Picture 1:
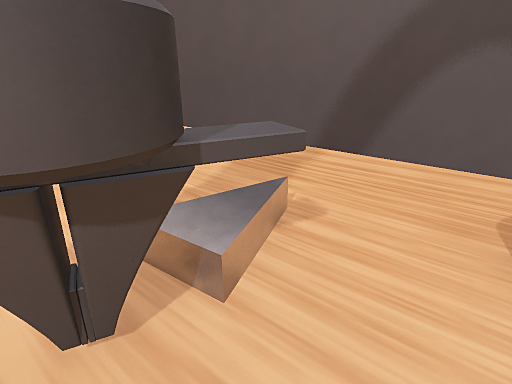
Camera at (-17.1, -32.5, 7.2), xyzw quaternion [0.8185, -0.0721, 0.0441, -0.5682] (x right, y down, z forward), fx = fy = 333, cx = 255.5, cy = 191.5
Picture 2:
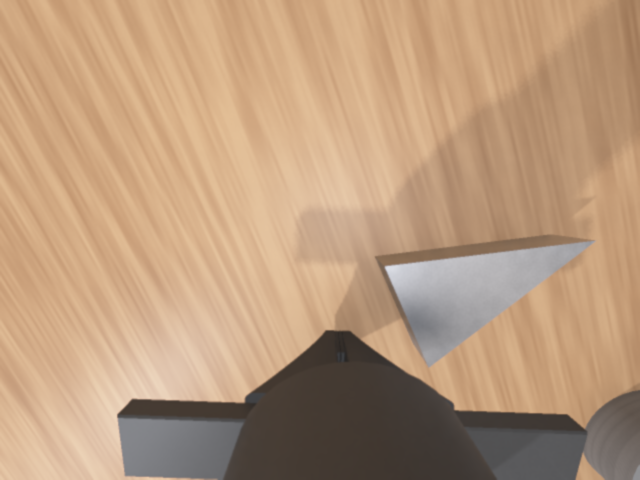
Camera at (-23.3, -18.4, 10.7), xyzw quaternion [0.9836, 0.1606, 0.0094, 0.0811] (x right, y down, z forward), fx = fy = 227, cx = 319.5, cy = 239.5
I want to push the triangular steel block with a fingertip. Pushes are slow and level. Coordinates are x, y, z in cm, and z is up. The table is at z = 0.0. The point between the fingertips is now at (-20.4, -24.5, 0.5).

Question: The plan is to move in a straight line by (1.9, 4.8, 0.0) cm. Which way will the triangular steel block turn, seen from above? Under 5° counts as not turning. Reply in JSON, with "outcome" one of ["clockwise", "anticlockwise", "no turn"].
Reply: {"outcome": "clockwise"}

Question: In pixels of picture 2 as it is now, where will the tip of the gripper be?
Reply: (410, 265)
